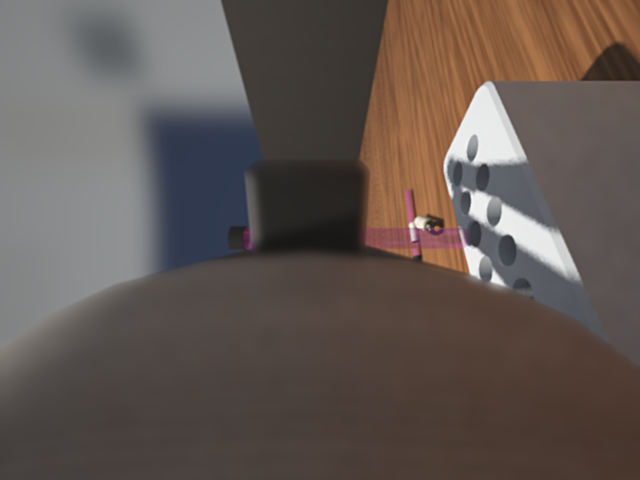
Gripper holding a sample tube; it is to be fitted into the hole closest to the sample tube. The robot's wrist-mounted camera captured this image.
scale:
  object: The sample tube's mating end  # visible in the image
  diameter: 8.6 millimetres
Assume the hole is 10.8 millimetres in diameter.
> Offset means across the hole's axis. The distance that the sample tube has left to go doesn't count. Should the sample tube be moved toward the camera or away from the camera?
toward the camera
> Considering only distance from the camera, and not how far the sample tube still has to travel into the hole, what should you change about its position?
Move it closer to the camera
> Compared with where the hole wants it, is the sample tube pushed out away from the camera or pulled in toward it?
Pushed out
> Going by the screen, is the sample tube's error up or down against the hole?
The error is down on the screen.
